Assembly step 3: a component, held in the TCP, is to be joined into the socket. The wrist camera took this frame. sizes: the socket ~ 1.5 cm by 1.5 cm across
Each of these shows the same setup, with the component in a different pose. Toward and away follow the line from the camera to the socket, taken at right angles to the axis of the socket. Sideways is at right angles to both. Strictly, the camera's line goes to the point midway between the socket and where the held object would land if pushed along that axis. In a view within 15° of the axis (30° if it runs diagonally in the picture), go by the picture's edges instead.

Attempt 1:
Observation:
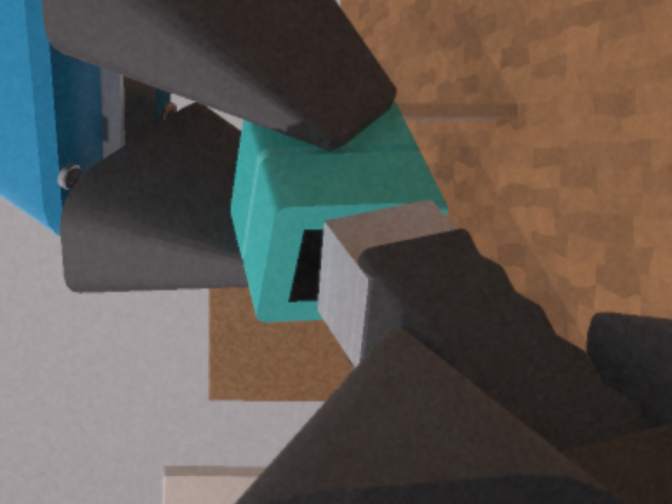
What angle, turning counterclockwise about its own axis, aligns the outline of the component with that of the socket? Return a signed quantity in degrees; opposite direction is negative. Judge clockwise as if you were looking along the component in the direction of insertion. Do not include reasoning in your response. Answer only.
-3
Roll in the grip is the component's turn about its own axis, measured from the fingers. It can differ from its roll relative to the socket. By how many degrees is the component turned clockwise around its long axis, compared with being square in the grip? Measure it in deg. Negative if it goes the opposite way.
0
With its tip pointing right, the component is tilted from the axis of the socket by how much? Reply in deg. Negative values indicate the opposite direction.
-13
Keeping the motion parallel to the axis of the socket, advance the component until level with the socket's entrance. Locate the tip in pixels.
[358, 220]

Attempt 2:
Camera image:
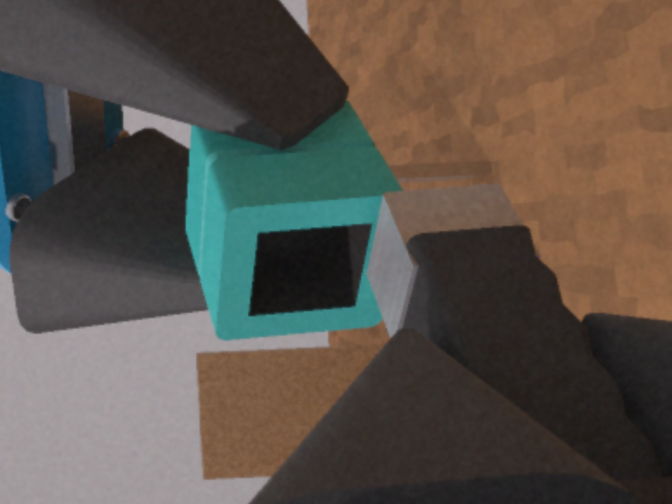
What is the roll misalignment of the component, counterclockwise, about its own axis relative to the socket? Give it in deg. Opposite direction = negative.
+2
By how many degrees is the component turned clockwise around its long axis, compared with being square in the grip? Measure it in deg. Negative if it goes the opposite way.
0
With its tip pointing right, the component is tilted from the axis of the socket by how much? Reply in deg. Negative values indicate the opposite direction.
+5
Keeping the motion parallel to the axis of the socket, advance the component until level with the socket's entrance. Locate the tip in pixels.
[425, 221]

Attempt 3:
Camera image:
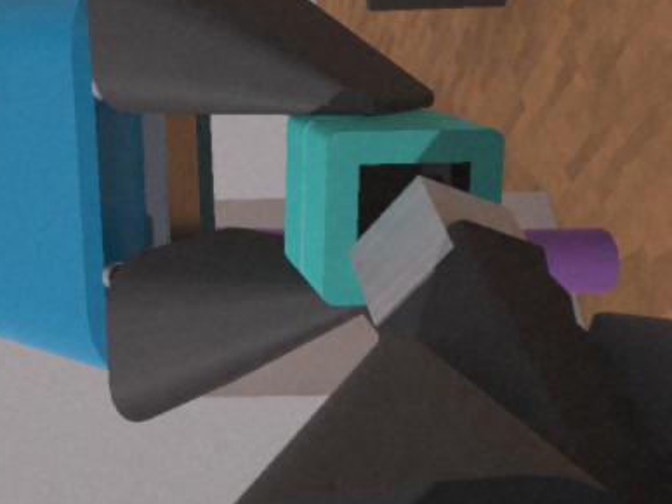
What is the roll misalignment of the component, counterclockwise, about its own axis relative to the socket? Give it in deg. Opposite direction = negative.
-25
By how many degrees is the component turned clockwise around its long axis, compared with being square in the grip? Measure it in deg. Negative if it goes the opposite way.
+29
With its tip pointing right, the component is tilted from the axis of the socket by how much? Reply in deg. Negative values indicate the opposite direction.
-2
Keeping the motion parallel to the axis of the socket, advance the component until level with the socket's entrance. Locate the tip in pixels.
[412, 218]

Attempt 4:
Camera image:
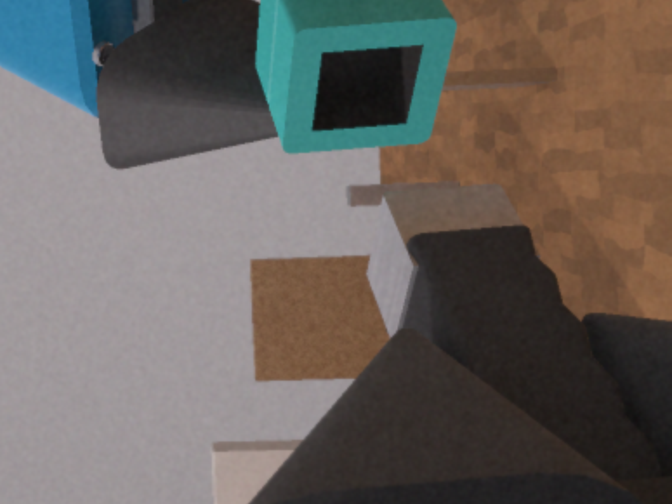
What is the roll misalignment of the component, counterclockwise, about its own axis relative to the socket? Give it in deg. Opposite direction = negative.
0
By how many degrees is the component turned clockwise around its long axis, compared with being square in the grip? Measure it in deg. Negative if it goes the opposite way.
0
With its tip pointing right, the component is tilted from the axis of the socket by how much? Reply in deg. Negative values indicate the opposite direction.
0
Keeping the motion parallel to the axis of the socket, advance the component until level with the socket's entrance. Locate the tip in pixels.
[365, 89]

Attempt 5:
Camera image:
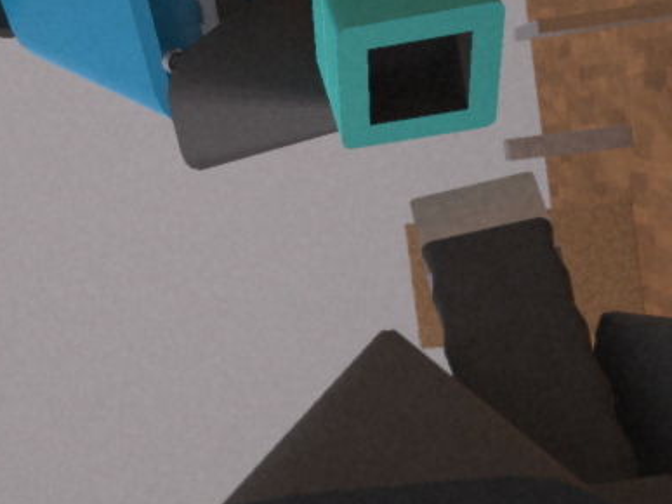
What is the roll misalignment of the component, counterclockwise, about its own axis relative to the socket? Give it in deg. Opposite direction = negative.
+13
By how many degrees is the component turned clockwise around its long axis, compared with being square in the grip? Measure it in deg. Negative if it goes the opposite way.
-22
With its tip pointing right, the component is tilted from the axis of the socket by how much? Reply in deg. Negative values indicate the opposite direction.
+5
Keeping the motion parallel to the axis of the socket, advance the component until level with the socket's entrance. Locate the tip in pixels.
[419, 80]

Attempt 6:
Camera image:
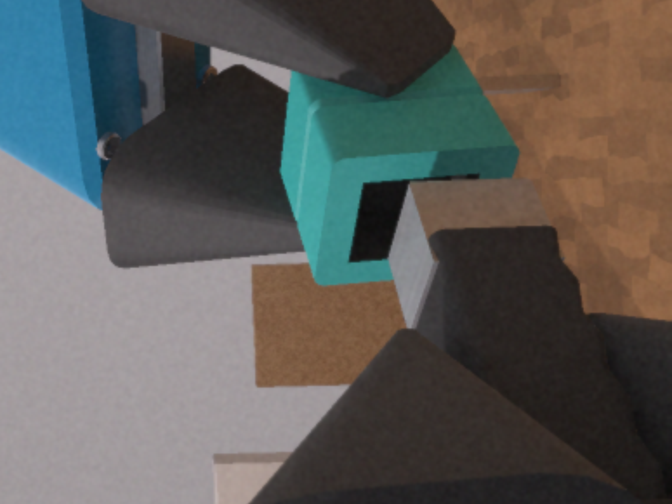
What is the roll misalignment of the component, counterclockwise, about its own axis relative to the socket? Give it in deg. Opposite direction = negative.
0
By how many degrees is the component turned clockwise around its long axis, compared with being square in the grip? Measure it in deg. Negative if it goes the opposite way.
0
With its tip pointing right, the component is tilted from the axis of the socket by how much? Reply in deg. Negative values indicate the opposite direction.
+5
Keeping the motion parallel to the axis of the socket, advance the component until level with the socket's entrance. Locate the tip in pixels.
[445, 197]

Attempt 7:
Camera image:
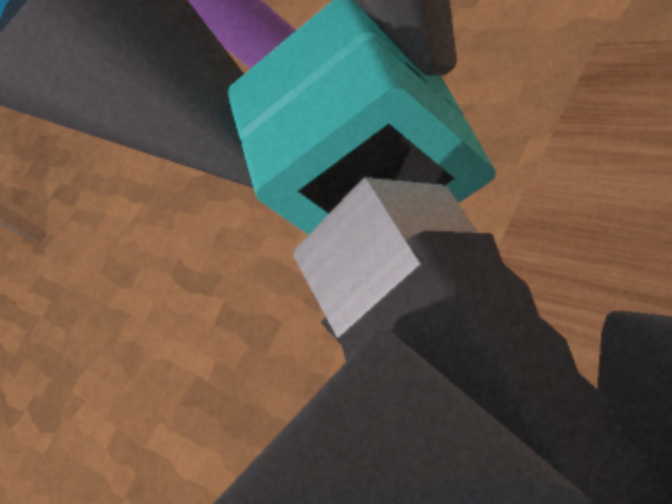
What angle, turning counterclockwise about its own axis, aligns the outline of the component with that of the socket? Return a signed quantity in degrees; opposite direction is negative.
-16
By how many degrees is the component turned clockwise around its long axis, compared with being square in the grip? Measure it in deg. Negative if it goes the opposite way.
+31
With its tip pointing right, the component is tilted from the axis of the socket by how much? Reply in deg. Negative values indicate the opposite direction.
-9
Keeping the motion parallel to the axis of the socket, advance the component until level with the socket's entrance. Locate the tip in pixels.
[348, 170]

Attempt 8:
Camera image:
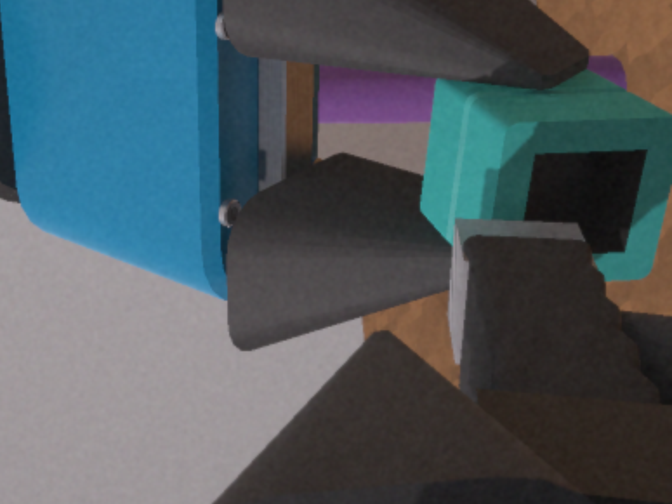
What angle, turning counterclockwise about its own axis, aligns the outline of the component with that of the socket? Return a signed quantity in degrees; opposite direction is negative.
-3
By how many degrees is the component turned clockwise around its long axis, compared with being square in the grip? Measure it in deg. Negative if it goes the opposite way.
0
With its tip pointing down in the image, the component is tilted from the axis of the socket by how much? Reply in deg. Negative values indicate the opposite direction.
-12
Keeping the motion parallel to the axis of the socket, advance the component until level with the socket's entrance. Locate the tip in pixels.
[501, 259]
